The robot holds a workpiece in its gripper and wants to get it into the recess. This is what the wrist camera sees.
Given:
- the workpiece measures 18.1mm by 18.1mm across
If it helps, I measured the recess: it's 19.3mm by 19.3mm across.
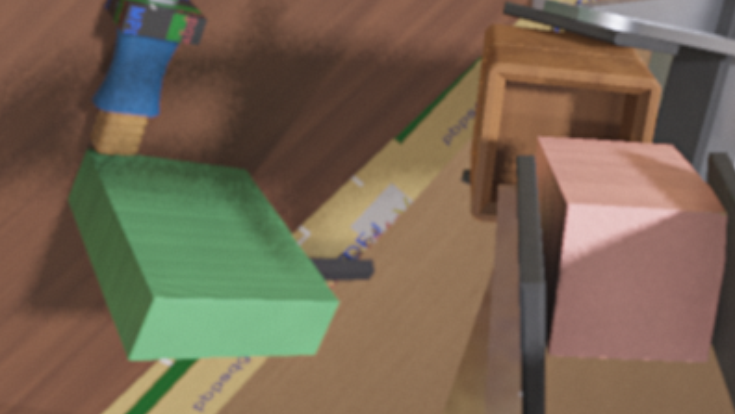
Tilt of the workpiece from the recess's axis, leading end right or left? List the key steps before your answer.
Leading end at (596, 204)
20 mm back along its center line: (635, 276)
If it were straight, that would be at (622, 284)
The difference has a component of 14.6 px right
At about 9.02 px/mm, that's 14.6 / 9.02 = 1.6 mm
Its tail end leans asin(1.6 / 20) = 5° that way, so its leading end points left
Answer: Left
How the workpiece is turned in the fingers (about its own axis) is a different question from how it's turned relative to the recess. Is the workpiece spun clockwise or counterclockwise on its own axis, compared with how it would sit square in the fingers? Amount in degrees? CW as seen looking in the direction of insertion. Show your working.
Across its leading end, its midline runs from (530, 200) to (661, 208)
Square in the fingers, that would run from (529, 208) to (662, 200)
So it's rolled about 7° clockwise
Answer: Clockwise, 7°
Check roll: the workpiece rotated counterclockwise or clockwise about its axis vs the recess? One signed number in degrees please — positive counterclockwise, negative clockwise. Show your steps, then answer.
Across its leading end, its midline runs from (530, 200) to (661, 208)
Matched to the recess, that would run from (530, 199) to (661, 209)
So it's rolled about 1° counterclockwise
Answer: 1
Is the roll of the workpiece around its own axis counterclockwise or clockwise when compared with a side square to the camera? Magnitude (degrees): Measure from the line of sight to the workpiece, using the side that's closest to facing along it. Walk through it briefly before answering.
Across its leading end, its midline runs from (530, 200) to (661, 208)
Square to the camera, that would run from (537, 235) to (656, 173)
So it's rolled about 33° clockwise
Answer: Clockwise, 33°
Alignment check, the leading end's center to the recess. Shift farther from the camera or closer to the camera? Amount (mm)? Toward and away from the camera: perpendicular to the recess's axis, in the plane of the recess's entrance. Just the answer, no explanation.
Closer, 4.4 mm
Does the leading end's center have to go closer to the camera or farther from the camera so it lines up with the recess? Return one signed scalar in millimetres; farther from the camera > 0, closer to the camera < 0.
-4.4
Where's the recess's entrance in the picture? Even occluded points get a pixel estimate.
(563, 152)
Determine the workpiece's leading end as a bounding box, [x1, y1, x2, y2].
[523, 136, 671, 269]
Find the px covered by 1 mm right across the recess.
6.9
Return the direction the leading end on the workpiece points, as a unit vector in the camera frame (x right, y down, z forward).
[-0.07, -0.24, 0.97]
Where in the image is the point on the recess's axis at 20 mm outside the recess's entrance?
(580, 216)
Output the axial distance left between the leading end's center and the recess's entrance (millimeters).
9.6 mm
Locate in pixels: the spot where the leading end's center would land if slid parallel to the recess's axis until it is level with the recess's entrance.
(587, 175)
